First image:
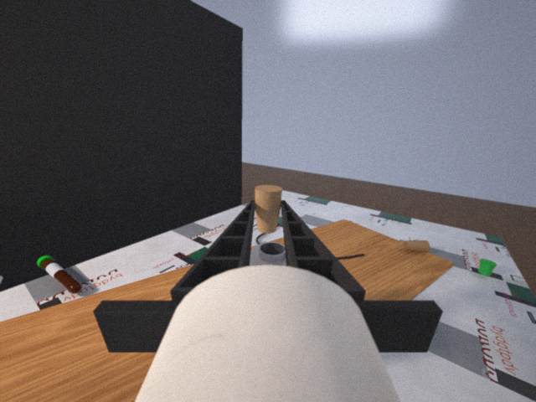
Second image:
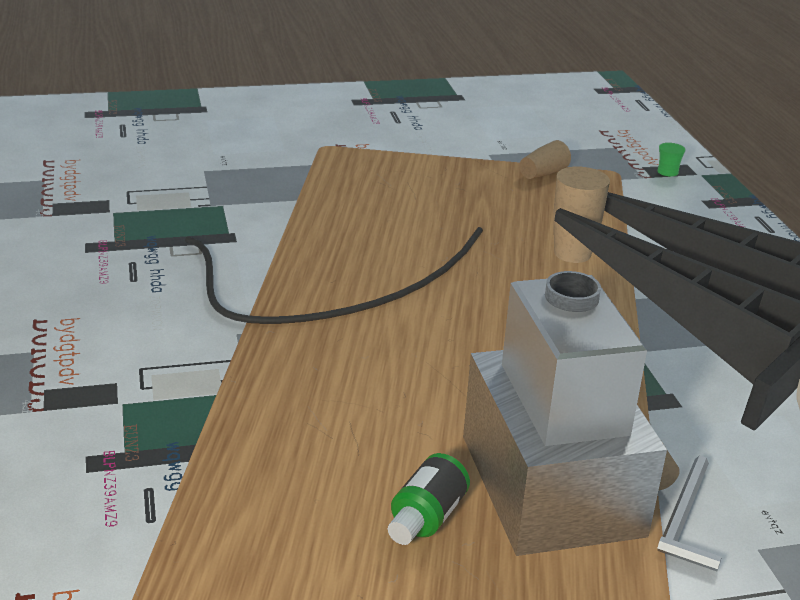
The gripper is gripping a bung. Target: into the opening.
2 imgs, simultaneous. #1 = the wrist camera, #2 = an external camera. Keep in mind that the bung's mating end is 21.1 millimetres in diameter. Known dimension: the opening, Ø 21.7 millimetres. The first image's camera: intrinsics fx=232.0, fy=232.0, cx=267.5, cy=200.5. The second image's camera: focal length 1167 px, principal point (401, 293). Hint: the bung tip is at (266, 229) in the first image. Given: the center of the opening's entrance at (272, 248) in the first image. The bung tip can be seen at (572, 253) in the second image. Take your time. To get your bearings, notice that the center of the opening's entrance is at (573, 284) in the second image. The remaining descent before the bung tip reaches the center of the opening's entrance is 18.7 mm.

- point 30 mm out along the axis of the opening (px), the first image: (274, 217)
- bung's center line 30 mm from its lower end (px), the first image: (268, 196)
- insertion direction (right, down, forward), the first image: [-0.04, 0.95, 0.31]
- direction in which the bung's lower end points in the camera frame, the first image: [-0.04, 0.95, 0.31]
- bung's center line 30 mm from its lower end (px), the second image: (581, 192)
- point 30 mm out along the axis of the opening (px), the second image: (582, 226)
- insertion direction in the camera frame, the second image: [-0.05, 0.85, 0.52]
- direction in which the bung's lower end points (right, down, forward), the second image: [-0.05, 0.85, 0.52]
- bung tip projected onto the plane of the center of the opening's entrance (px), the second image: (567, 290)
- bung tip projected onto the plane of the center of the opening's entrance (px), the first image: (266, 248)
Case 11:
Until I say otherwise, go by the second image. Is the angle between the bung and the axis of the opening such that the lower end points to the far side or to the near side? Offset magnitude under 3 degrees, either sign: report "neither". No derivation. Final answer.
neither
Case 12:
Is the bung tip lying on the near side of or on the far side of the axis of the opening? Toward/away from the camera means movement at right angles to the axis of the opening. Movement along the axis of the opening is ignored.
near side
